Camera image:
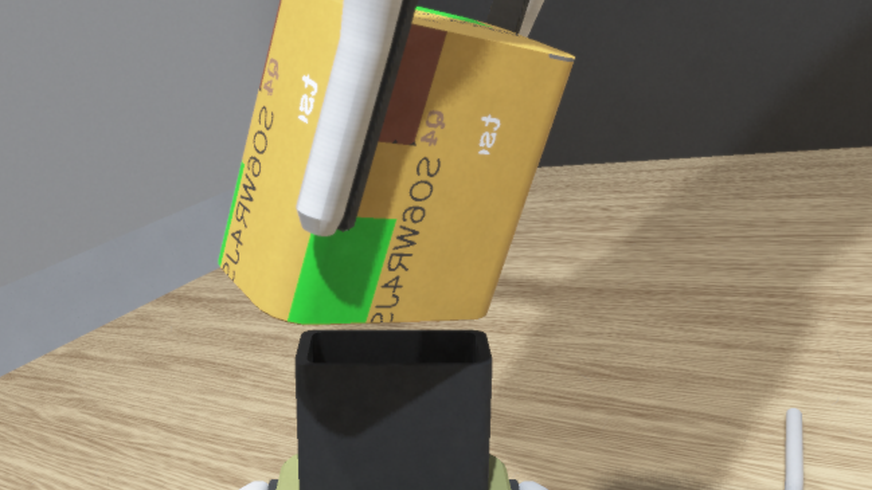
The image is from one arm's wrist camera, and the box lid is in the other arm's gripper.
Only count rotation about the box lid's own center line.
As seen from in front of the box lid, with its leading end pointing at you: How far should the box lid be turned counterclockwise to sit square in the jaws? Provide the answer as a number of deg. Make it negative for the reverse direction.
-30
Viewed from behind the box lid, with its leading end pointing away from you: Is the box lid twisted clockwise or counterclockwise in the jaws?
clockwise
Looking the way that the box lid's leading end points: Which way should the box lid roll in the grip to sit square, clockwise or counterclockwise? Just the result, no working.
counterclockwise
